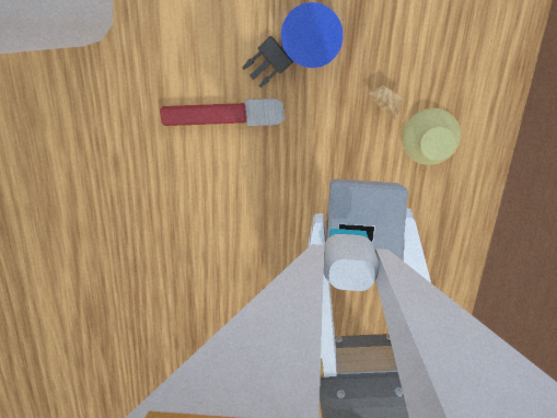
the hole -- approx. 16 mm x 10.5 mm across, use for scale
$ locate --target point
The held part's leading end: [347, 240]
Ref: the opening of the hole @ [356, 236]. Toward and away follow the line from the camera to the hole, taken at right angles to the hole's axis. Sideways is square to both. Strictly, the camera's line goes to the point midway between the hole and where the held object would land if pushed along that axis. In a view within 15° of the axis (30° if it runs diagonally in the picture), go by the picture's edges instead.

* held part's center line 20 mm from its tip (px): [349, 257]
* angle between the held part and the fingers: 0.0°
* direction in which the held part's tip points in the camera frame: [0.01, -0.13, 0.99]
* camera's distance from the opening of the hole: 18.0 cm
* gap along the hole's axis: 8.3 mm
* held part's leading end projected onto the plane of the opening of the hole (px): [345, 235]
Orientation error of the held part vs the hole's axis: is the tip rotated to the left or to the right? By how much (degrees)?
right, 3.6°
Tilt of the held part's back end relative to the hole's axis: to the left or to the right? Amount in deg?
left, 3.6°
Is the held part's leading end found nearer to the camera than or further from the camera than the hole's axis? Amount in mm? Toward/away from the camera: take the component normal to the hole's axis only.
nearer, 2.2 mm
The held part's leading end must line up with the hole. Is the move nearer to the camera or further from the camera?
further
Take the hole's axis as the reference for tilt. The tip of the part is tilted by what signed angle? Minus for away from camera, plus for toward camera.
+1.9°
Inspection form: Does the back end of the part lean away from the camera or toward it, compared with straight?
The back end leans 1.9° away from the camera.
